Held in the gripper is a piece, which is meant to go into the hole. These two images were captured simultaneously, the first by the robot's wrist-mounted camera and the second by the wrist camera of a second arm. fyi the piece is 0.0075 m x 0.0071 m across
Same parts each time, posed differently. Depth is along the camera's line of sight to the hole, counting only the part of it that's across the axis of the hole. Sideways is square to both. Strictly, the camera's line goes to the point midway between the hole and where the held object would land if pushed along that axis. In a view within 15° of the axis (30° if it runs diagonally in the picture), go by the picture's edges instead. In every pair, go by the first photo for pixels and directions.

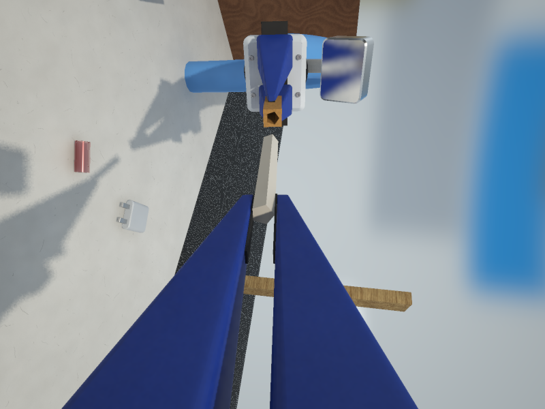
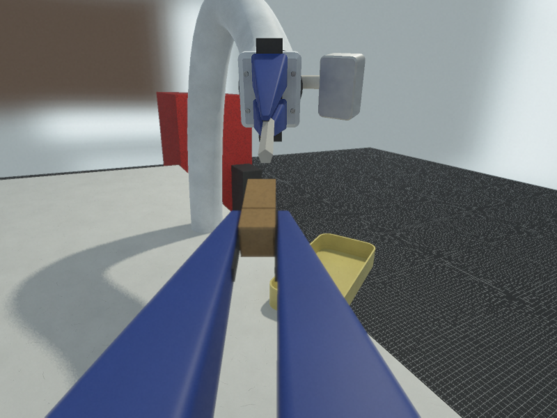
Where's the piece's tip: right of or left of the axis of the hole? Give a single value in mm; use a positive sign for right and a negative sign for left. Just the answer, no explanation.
0
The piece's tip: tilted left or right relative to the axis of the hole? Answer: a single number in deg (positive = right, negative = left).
0
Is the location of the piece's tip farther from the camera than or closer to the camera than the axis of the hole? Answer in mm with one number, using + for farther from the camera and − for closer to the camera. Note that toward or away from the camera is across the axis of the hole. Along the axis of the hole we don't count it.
0
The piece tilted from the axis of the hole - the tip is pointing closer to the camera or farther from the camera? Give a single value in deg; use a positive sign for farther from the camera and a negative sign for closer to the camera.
0
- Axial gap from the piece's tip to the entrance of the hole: 39 mm

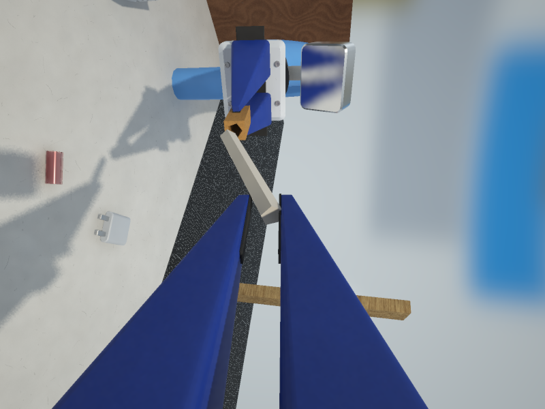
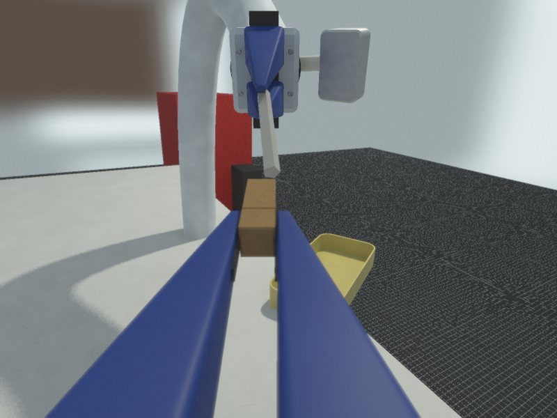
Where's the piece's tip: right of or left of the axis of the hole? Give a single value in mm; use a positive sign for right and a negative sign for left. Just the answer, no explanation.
-2
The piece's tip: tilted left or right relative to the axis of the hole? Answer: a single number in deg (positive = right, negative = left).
-20
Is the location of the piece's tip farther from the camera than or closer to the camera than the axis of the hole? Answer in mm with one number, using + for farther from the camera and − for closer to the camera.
-3
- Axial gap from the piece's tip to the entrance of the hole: 21 mm

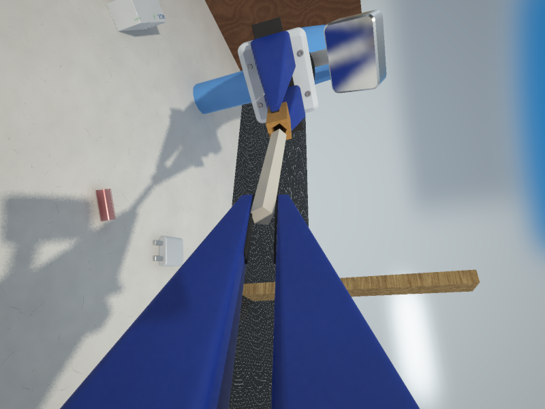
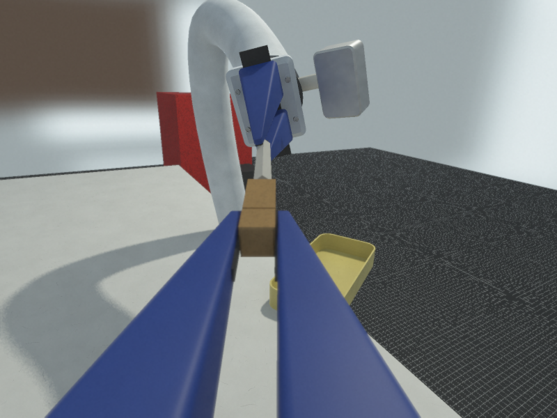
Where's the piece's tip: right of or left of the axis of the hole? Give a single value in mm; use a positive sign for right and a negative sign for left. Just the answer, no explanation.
0
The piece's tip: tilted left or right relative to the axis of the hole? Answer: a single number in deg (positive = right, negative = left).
4
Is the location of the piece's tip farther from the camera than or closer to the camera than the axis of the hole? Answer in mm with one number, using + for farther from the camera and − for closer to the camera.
0
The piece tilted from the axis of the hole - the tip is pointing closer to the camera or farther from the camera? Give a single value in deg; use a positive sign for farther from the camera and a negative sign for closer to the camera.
-3
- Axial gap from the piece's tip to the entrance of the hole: 7 mm

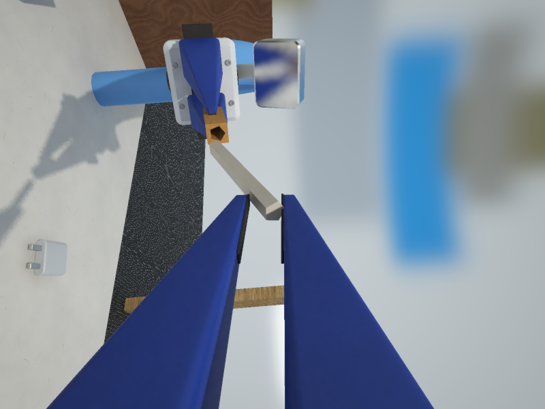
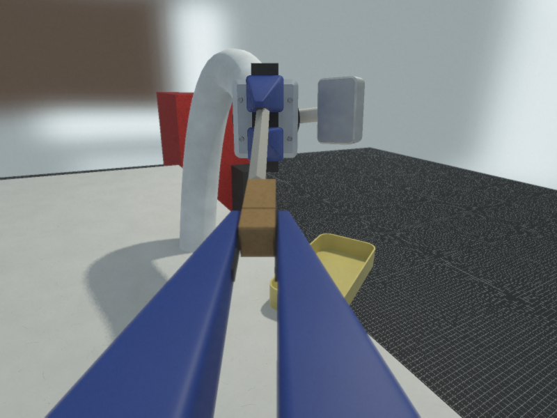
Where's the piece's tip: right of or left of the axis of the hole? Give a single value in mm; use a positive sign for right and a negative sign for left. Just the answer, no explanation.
-2
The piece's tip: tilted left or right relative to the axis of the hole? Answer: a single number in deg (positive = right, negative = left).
-13
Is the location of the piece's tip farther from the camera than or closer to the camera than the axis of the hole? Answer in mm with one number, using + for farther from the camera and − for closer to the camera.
3
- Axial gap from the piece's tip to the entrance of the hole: 12 mm

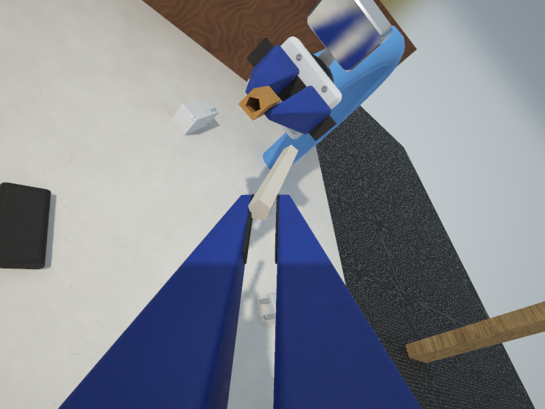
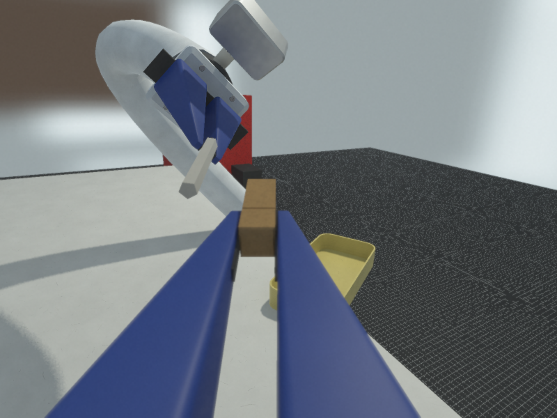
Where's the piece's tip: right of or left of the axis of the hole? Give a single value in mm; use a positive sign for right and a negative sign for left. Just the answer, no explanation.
20
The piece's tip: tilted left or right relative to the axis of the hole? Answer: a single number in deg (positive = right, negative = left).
0
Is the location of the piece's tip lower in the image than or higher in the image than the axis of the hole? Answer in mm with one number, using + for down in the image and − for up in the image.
22
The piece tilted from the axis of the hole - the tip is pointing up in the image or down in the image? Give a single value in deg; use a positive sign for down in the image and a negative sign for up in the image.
-3
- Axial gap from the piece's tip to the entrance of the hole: 2 mm

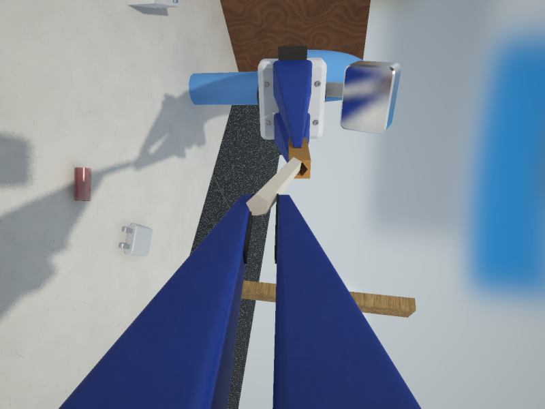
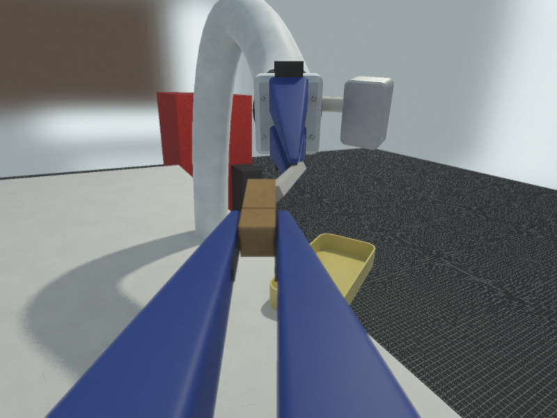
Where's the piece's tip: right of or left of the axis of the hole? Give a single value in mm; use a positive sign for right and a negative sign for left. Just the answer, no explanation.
-3
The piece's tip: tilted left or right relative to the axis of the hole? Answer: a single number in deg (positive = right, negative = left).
11
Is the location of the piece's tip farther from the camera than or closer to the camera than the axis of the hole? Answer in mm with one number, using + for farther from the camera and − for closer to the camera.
-5
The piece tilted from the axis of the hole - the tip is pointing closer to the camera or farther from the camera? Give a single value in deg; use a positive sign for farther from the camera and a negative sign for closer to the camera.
14
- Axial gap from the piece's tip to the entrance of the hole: 4 mm
